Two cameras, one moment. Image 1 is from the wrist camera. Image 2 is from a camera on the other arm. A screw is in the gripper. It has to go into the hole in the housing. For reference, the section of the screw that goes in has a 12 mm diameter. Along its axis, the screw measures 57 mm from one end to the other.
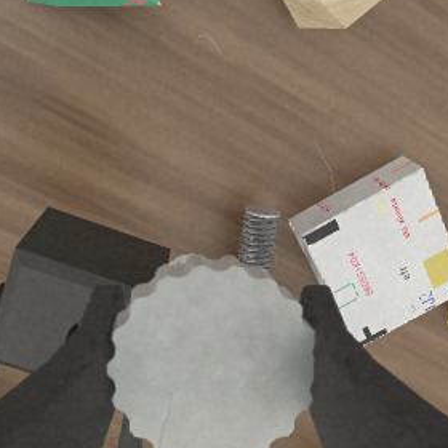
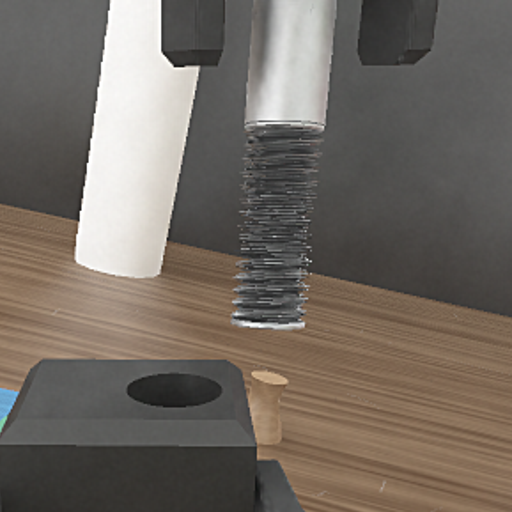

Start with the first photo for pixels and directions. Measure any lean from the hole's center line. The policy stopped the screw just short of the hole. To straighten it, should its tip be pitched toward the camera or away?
Its tip should be pitched toward the camera.

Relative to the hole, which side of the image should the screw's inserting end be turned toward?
Right

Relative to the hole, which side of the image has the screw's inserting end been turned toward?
Left

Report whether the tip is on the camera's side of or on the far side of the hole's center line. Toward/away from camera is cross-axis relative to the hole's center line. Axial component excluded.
Camera's side

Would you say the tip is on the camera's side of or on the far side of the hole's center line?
Camera's side
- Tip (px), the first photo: (190, 281)
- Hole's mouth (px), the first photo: (94, 345)
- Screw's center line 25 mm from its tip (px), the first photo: (198, 310)
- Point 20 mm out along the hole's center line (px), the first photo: (79, 389)
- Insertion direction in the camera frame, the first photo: [0.00, -0.40, 0.92]
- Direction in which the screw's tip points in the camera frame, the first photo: [-0.10, -0.26, 0.96]
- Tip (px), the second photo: (267, 325)
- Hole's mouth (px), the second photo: (174, 389)
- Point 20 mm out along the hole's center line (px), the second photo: (175, 238)
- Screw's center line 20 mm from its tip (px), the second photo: (278, 191)
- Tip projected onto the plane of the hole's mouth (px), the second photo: (266, 339)
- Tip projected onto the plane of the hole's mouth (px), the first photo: (190, 277)
